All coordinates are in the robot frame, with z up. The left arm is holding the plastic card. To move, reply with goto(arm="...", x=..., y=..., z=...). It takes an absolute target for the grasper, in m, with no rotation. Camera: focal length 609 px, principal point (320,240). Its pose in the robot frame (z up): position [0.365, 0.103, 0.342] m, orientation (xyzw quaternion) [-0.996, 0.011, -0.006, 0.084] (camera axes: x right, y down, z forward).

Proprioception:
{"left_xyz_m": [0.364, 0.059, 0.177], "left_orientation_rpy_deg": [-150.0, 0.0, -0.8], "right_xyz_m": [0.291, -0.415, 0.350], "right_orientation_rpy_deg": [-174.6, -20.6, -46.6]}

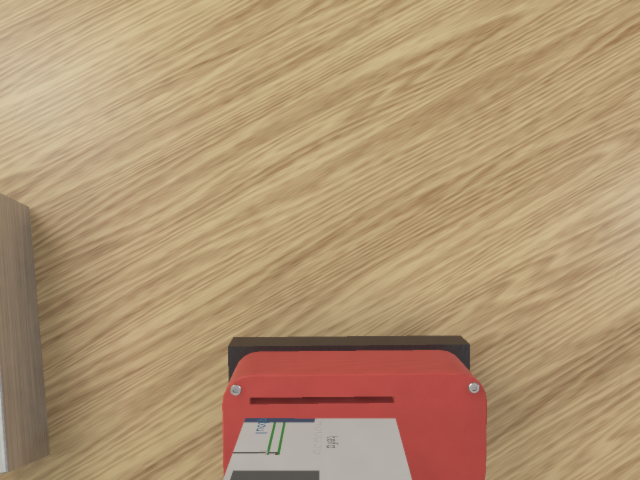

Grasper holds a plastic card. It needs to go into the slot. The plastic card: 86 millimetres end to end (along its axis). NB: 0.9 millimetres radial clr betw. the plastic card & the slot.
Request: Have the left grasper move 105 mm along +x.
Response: goto(arm="left", x=0.469, y=0.059, z=0.177)
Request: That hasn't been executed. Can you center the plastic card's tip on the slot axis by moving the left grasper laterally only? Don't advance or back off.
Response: goto(arm="left", x=0.365, y=0.061, z=0.177)
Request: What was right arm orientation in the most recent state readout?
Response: [-174.6, -20.6, -46.6]
